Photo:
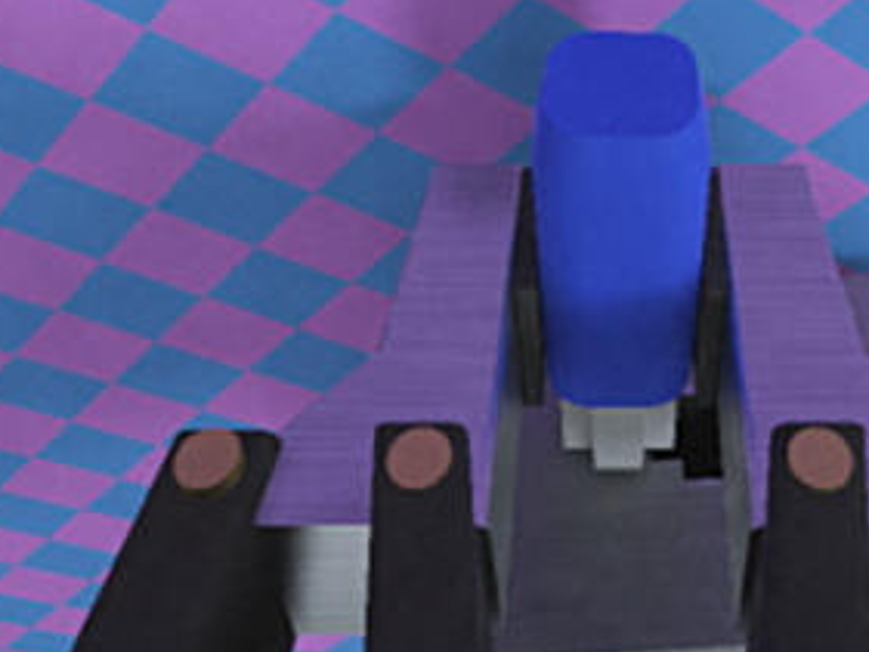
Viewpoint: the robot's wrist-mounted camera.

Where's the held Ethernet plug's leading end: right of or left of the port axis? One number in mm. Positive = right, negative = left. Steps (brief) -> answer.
Tip at [618, 418], port at [704, 425]
Gap along the axis ≈ 1.7 mm
Pushed straight in, it lands at [618, 426]
Its miss has a component of 85.6 px left
Scale that way ≈ 9.06 px/mm
Offset = 85.6 / 9.06 = 9.4 mm
=> -9.4

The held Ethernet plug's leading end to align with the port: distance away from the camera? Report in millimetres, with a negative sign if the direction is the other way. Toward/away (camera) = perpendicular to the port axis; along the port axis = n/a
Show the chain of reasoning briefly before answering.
Tip at [618, 418], port at [704, 425]
Gap along the axis ≈ 1.7 mm
Pushed straight in, it lands at [618, 426]
Its miss has a component of 8.6 px closer to the camera
Scale that way ≈ 8.85 px/mm
Offset = 8.6 / 8.85 = 1.0 mm
=> 1.0
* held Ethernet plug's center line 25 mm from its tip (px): [619, 292]
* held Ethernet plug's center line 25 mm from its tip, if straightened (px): [619, 292]
